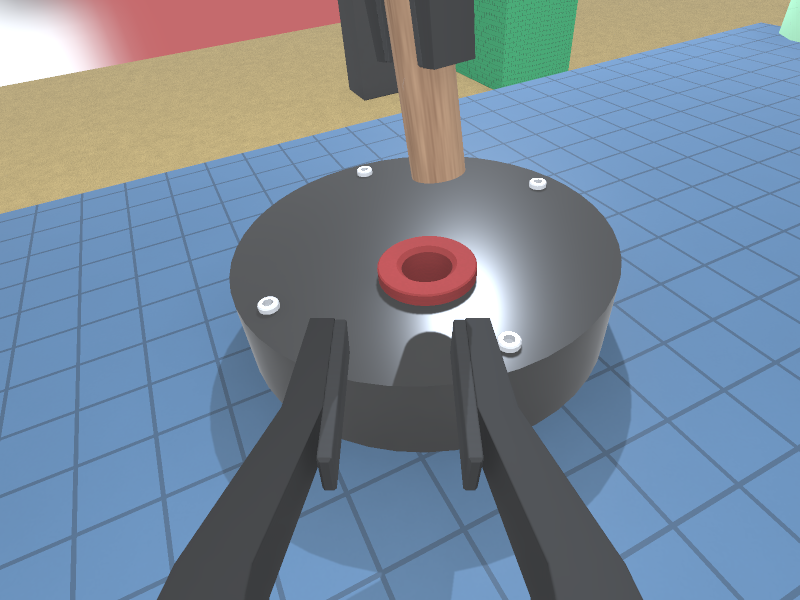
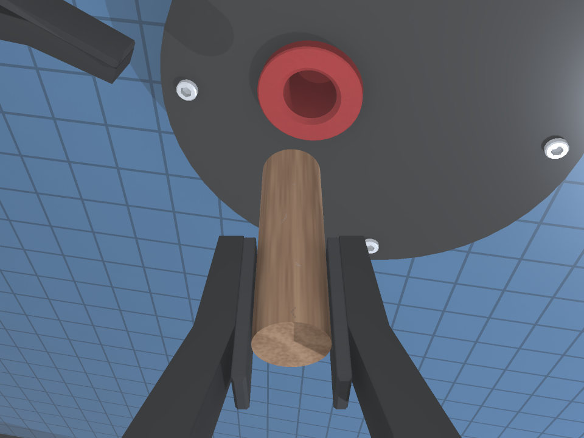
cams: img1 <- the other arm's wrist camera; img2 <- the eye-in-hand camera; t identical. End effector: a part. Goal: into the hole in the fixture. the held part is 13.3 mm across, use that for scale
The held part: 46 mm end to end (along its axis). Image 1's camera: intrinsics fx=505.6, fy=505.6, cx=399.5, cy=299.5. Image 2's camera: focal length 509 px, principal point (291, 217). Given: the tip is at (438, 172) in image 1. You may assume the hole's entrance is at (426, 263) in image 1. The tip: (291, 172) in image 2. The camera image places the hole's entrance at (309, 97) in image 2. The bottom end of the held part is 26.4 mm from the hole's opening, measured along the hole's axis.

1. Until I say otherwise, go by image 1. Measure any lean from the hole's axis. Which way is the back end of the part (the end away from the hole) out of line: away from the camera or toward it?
Away from the camera
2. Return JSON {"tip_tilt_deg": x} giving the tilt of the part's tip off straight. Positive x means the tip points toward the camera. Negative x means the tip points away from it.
{"tip_tilt_deg": 7}
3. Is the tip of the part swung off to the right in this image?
Yes.
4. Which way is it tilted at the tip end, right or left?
right
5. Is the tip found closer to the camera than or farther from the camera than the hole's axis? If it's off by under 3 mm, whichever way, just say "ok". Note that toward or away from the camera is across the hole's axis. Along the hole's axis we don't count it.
ok
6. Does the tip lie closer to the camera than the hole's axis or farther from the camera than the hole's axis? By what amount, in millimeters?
1.5 mm farther
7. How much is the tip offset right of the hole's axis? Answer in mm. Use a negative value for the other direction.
3.9
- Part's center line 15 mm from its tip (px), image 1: (430, 110)
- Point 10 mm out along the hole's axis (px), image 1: (425, 232)
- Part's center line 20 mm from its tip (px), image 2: (291, 233)
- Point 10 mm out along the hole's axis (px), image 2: (303, 118)
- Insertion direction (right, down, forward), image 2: [0.15, -0.69, 0.71]
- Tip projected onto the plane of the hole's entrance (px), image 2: (306, 111)
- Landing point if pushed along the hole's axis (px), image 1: (440, 259)
